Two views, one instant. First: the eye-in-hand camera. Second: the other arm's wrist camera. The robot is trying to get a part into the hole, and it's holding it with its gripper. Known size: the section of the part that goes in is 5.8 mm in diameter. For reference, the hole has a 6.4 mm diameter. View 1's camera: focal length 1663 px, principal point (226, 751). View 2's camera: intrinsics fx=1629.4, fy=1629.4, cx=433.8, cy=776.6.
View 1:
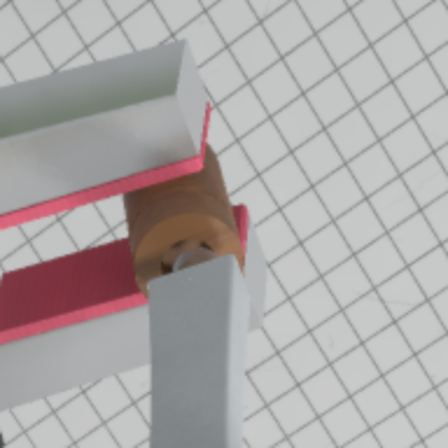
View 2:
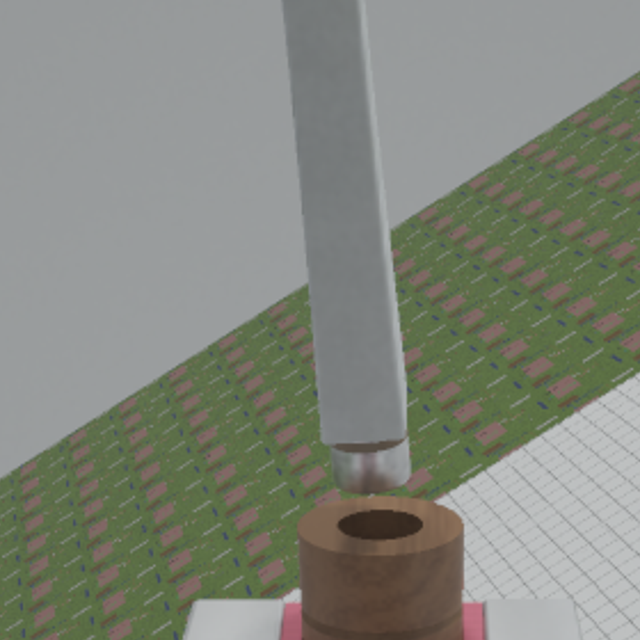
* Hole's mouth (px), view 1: (189, 266)
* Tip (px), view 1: (199, 271)
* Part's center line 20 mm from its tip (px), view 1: (197, 357)
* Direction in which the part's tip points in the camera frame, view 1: [-0.01, -0.65, 0.76]
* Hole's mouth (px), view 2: (380, 524)
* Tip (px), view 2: (372, 478)
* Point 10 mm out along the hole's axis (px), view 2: (377, 392)
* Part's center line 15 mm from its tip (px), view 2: (352, 277)
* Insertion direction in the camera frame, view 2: [0.00, 0.87, 0.49]
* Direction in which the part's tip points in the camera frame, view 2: [0.07, 0.82, 0.57]
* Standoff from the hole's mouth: 3.2 mm
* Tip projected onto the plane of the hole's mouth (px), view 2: (373, 519)
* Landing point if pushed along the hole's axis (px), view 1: (196, 258)
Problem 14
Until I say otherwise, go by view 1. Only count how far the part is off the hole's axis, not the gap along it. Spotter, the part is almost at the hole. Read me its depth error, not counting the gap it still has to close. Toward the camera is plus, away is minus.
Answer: +0.7 mm
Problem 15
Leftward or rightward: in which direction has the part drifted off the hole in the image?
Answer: Rightward
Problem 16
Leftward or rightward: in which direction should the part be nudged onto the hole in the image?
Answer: Leftward
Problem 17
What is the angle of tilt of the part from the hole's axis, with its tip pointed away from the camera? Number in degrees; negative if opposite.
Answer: 3
